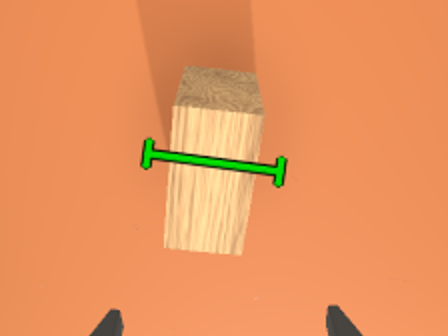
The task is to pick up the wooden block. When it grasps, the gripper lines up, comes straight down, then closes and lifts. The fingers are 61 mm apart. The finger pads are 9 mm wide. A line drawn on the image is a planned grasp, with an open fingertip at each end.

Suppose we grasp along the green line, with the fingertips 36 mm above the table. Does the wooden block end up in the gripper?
Yes
